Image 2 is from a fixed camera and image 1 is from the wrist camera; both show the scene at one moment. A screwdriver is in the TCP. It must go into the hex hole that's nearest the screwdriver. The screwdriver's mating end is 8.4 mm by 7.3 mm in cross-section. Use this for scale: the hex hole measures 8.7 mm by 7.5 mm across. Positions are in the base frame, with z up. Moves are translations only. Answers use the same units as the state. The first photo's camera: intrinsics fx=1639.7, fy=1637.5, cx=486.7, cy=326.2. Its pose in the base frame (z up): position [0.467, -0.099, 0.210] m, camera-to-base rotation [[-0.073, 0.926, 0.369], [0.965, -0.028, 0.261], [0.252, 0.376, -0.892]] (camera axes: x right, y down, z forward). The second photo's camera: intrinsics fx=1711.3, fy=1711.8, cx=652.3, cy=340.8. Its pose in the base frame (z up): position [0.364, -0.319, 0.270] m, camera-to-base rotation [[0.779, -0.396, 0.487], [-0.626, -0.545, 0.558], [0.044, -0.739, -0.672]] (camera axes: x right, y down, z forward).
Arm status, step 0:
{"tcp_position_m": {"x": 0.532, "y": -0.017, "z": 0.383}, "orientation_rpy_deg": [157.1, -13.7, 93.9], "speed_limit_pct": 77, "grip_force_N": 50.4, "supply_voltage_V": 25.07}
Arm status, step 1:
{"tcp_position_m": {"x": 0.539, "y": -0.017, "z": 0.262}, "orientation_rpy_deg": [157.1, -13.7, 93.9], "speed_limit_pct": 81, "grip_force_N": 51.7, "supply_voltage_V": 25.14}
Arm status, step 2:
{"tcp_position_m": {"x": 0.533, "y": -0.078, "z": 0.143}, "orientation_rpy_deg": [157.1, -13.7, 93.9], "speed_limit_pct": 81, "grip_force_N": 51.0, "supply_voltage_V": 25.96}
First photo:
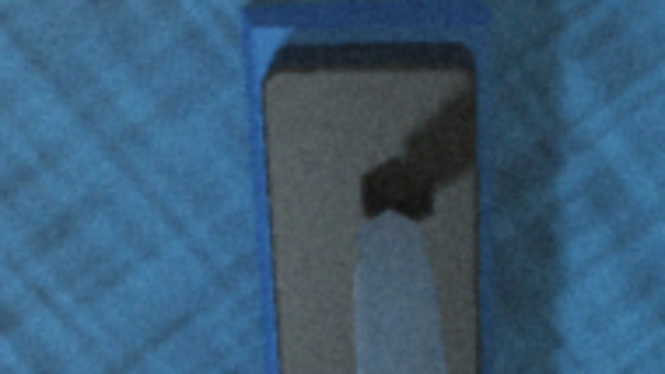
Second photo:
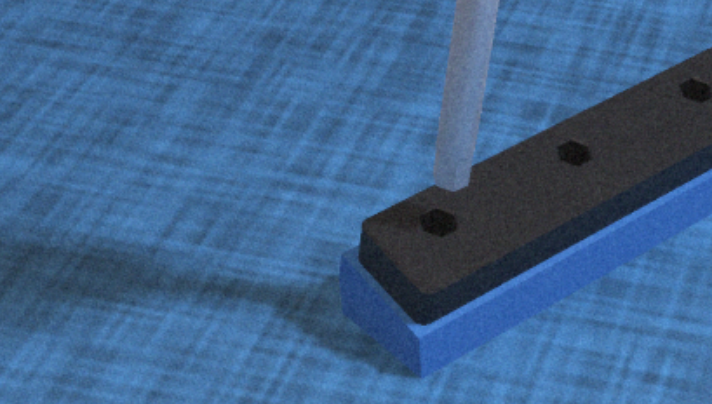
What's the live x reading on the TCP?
0.533 m

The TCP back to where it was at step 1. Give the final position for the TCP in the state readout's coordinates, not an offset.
{"x": 0.539, "y": -0.017, "z": 0.262}
